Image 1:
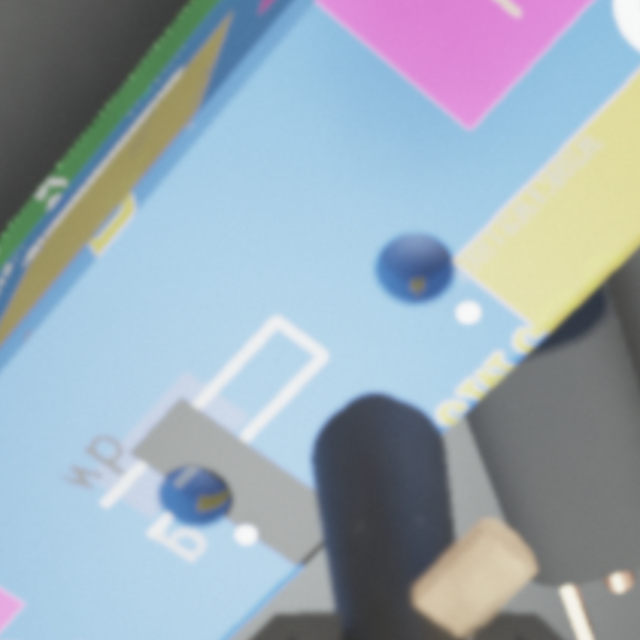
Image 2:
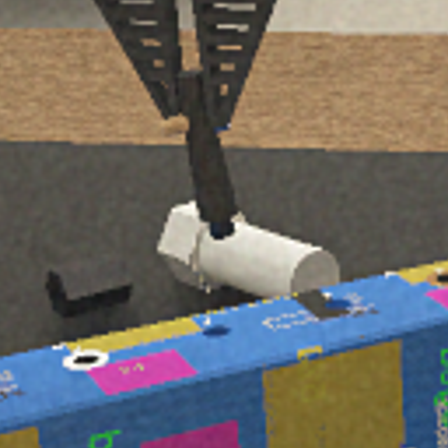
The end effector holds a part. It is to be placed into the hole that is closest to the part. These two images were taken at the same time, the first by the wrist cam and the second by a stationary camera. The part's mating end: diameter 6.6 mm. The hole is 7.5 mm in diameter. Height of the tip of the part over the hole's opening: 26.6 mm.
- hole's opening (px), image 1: [415, 269]
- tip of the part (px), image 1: [374, 426]
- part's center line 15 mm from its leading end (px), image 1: [386, 518]
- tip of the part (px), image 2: [223, 234]
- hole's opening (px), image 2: [217, 330]
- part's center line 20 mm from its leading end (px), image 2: [207, 161]
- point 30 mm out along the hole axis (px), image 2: [208, 221]
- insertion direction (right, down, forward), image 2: [0.02, 0.94, 0.33]
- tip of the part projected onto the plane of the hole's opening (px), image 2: [231, 330]
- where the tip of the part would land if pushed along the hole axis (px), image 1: [379, 280]
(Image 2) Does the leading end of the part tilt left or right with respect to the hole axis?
right
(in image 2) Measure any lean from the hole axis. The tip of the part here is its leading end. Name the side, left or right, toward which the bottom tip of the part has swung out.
right
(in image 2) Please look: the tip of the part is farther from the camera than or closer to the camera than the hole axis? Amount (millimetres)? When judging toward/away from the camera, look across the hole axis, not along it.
1 mm closer
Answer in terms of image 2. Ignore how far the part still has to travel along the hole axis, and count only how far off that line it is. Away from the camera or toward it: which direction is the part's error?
Toward the camera.
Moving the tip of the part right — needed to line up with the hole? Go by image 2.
no
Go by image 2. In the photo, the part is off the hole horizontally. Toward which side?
The right side
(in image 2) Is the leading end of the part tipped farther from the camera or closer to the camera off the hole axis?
farther
